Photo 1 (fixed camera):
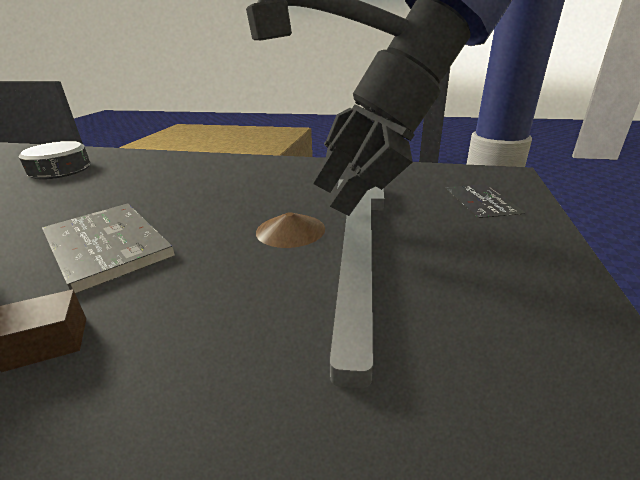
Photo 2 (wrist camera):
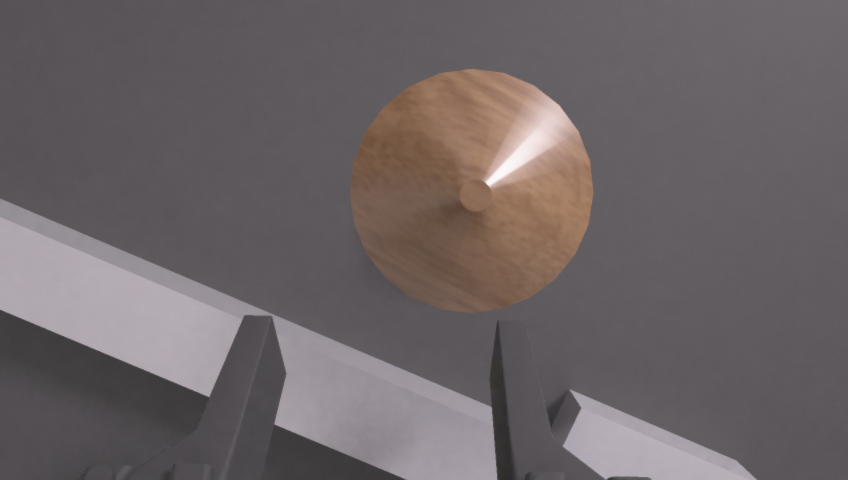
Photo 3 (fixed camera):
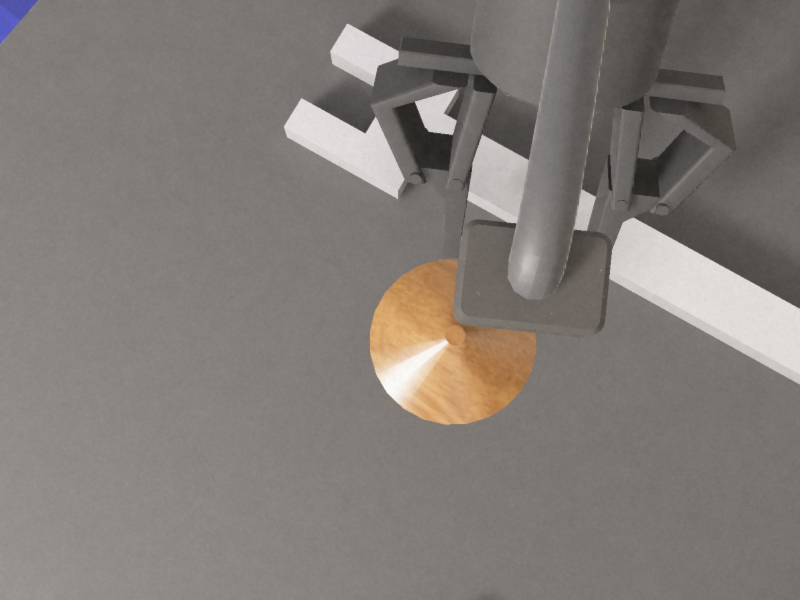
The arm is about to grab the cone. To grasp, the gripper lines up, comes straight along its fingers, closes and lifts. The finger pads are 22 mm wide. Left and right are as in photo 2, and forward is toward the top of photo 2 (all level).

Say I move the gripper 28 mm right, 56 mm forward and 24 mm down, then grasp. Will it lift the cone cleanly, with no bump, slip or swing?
No.

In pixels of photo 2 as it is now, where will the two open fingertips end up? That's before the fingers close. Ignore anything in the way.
(403, 114) and (592, 117)

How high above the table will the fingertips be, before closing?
15 mm

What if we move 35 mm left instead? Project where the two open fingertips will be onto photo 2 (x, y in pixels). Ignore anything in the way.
(133, 346) and (345, 350)

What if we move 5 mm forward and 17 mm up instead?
(257, 346) and (502, 351)

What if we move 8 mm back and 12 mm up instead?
(266, 396) and (498, 401)

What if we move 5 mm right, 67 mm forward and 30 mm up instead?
(254, 15) and (547, 19)

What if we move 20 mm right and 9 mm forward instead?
(365, 308) and (580, 312)

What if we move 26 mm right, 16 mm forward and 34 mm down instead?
(398, 259) and (571, 263)
